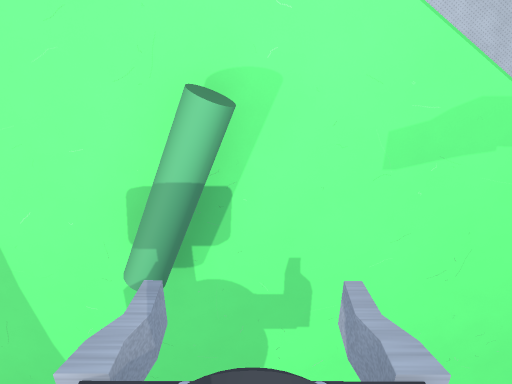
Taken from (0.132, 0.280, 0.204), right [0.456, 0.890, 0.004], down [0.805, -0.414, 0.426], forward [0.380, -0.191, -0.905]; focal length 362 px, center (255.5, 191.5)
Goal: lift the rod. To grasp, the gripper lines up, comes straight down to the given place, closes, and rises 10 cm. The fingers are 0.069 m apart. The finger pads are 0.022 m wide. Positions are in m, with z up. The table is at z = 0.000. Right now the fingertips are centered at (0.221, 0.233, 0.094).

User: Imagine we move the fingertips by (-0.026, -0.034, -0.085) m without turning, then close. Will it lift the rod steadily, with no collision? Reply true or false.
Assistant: true
